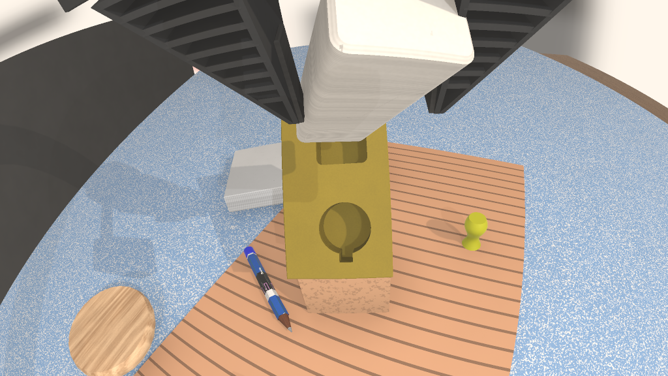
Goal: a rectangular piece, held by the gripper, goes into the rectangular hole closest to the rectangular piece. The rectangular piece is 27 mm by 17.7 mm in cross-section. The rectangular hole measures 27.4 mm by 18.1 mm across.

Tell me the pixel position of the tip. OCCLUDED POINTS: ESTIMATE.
(330, 120)
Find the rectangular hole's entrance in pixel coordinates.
(341, 147)
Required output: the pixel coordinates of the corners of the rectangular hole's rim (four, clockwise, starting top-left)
(315, 132), (365, 129), (367, 162), (316, 165)
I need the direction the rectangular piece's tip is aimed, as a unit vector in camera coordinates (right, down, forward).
[-0.18, 0.06, 0.98]
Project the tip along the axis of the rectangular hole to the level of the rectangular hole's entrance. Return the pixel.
(341, 142)
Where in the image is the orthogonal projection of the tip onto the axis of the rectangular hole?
(329, 127)
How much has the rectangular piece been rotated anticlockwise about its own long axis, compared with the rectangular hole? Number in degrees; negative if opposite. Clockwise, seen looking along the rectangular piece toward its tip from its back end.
1
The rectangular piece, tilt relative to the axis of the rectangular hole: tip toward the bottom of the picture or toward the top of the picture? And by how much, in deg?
down, 1 degree
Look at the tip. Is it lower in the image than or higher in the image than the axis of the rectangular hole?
higher
